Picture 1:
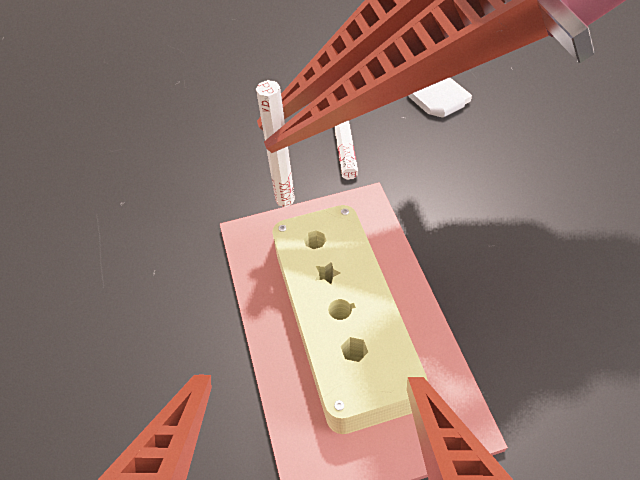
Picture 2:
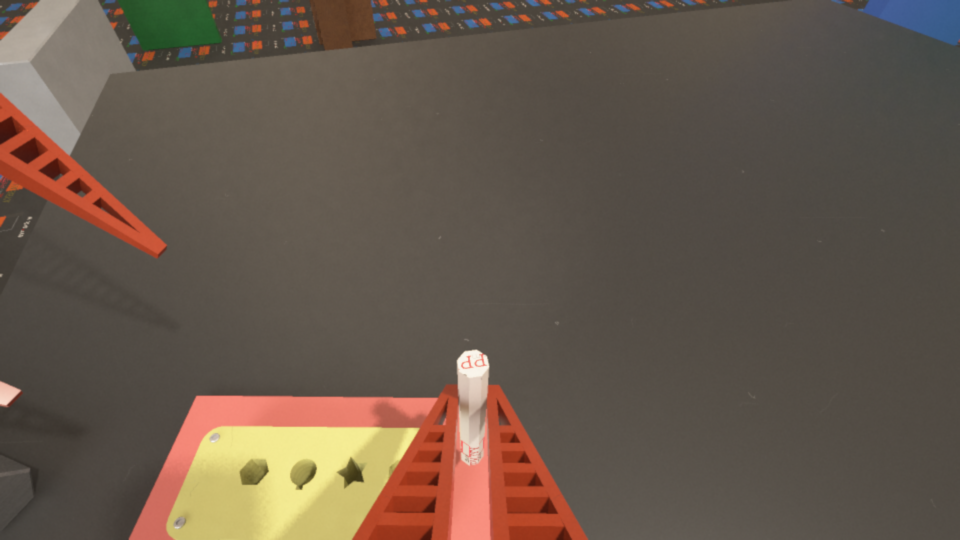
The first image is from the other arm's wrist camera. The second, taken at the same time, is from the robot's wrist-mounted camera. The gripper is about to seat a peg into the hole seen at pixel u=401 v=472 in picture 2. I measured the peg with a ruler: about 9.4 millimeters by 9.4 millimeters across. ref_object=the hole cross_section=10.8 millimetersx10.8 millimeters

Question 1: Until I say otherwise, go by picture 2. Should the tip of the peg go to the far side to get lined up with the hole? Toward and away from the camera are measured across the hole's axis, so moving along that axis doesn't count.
No
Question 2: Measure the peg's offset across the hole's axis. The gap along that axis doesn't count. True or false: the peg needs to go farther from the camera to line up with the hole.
False
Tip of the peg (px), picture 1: [285, 199]
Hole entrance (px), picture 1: [315, 239]
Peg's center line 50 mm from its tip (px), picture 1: [274, 129]
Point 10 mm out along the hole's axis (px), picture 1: [313, 227]
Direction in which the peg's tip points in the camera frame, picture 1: [0.05, 0.59, 0.80]
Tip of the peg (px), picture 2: [471, 453]
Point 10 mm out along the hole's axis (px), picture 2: [398, 464]
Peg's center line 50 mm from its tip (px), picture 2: [472, 399]
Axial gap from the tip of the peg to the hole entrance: 0.8 mm
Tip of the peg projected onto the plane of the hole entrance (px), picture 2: [471, 454]
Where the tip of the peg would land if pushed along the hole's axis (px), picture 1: [285, 200]
